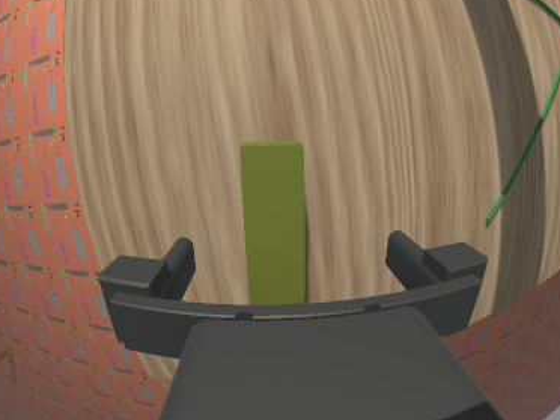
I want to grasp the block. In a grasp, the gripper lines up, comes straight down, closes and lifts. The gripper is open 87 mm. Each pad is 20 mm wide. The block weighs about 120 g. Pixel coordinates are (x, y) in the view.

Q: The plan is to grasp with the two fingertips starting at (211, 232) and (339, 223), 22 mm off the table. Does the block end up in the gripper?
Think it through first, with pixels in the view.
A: Way in: clear.
The fingers overlap it by 10 mm from their tips.
Width at the pads: 37 mm
Once gripped, the pads press on it head-on.
Weight: about 120 g
Center of mass: (274, 225), 1 mm horizontally from the middle of where it's gripped
The pads can hold that.
Answer: Yes.
